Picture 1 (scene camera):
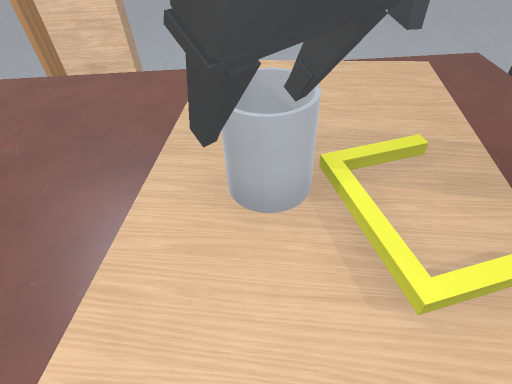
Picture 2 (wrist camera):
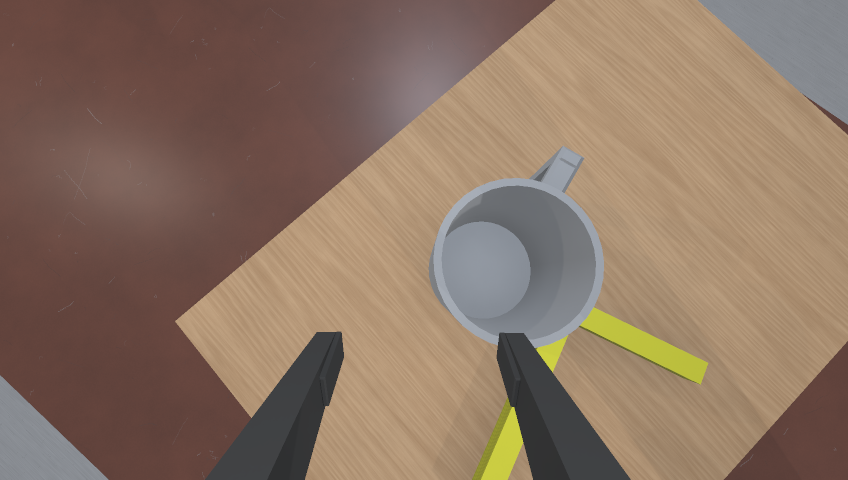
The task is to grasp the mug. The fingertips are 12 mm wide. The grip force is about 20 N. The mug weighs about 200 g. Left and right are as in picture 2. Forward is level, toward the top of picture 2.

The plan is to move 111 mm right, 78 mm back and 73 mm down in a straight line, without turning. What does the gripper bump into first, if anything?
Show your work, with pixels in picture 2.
Path of the gripper's tip: [420, 344] to [615, 462]
Height above the table: 101 mm to 28 mm
Nothing is in the way.
Answer: Nothing
